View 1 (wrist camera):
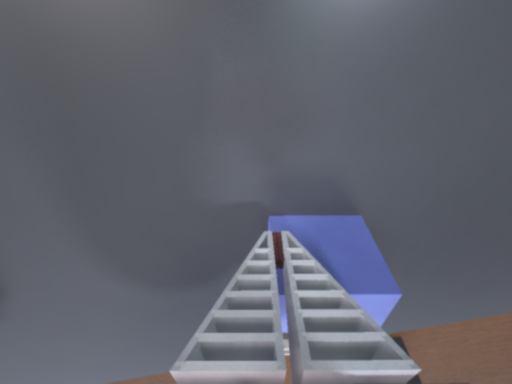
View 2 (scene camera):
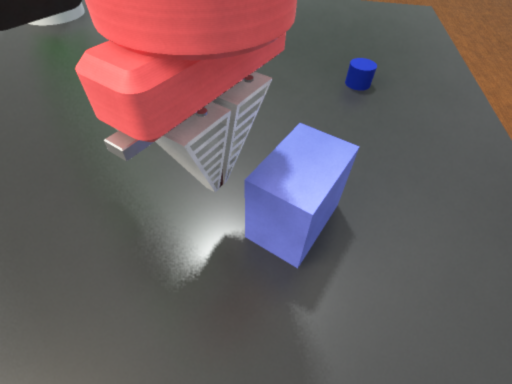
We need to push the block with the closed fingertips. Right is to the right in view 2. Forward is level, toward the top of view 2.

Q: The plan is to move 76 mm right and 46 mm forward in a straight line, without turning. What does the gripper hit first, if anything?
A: The block
